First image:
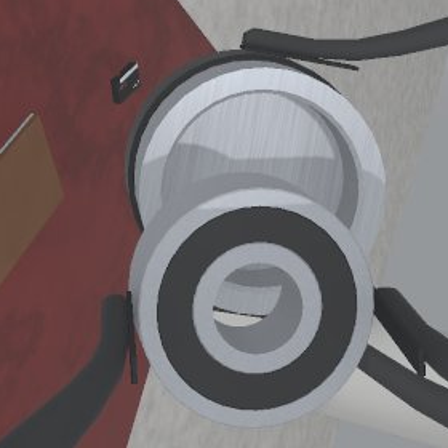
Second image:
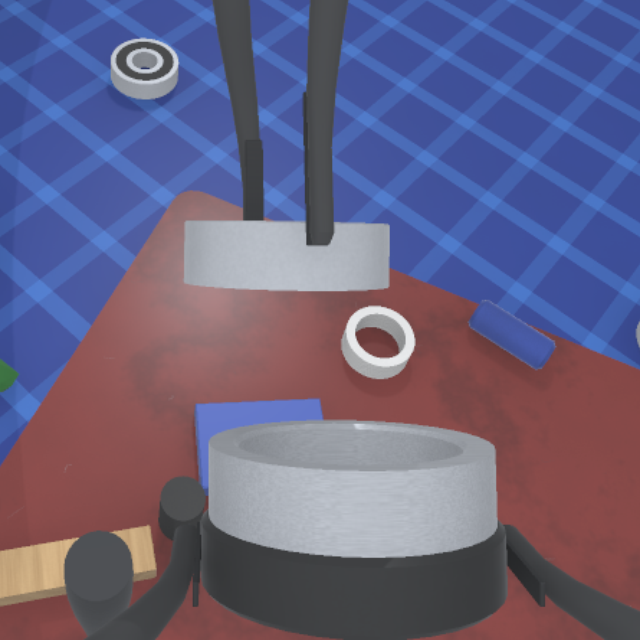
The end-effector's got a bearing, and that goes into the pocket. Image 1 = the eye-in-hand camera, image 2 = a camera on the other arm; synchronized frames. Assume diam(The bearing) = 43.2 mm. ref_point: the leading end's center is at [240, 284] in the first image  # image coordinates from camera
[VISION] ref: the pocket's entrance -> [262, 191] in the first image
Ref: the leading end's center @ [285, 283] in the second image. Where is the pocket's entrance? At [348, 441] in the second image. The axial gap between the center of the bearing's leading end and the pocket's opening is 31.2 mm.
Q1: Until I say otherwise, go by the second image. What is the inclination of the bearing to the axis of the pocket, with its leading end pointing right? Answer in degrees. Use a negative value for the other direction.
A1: -1
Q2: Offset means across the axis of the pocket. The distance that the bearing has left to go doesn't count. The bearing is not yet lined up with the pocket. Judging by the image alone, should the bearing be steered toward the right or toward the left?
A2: Toward the right
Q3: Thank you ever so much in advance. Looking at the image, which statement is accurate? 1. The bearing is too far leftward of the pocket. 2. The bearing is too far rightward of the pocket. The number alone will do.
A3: 1
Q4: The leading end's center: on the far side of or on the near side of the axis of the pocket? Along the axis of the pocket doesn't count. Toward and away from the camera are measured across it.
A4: Far side
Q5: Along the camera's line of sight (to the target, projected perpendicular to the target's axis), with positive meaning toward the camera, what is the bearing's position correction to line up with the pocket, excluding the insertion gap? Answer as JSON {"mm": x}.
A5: {"mm": 7}
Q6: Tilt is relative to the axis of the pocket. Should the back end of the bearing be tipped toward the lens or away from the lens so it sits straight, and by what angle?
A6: Away from the lens, 3°
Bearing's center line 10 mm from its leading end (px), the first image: [253, 302]
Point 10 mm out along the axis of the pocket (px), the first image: [272, 203]
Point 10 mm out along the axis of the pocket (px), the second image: [348, 390]
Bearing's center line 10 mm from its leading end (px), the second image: [286, 236]
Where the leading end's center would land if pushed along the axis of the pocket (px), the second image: [286, 434]
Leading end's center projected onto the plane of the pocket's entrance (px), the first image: [214, 235]
